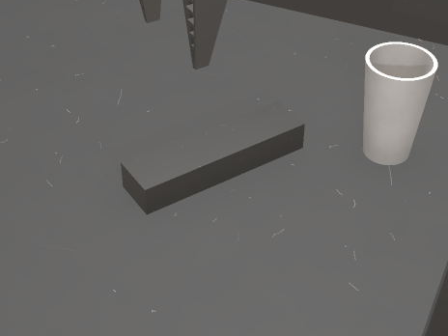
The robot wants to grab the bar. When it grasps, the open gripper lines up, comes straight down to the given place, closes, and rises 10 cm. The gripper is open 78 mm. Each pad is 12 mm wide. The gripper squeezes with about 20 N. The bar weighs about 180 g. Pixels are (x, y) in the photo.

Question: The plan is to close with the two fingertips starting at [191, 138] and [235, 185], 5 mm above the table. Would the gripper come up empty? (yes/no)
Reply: no
